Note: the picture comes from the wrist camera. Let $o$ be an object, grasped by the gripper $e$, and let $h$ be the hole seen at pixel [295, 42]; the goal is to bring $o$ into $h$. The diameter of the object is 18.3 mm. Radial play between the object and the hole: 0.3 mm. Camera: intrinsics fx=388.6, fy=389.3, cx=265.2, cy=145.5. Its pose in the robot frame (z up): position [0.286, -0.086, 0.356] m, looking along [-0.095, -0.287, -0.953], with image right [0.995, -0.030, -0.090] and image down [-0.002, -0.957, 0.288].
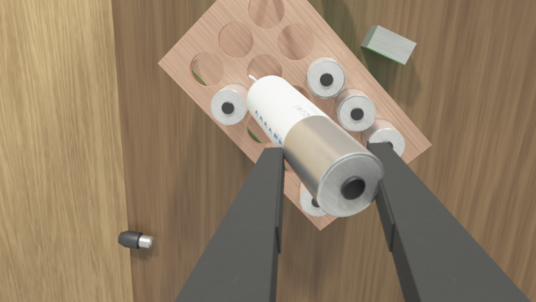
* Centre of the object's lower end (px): [269, 98]
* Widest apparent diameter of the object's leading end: 48 px
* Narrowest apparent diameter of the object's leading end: 42 px
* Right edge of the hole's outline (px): [313, 42]
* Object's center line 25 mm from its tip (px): [292, 123]
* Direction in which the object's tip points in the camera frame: [-0.30, -0.43, 0.85]
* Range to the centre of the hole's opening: 21.1 cm
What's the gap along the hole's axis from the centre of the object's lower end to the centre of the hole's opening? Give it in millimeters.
Unclear from nearly end-on: about 49 to 71 mm. A side view would settle it.
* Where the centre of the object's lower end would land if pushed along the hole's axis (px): [278, 78]
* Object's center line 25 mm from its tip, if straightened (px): [263, 112]
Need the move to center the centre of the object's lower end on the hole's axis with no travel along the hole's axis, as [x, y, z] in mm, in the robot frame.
[9.2, 18.5, 0.0]
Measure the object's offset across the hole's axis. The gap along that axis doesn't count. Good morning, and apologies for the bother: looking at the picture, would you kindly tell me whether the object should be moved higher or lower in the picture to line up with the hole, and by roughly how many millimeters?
Higher, by 18.8 mm
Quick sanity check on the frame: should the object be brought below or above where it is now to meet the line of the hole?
Above
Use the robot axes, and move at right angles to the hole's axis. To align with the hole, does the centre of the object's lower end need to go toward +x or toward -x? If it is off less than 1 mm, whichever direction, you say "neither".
+x
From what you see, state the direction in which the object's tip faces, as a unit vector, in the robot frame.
[-0.38, 0.18, -0.91]
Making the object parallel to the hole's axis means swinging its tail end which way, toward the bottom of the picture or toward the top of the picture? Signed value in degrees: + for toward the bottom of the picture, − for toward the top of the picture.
-10
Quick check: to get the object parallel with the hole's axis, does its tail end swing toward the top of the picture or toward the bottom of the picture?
Up
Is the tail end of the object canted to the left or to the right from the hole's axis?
Right
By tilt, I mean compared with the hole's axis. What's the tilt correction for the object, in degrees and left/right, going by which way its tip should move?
23° right
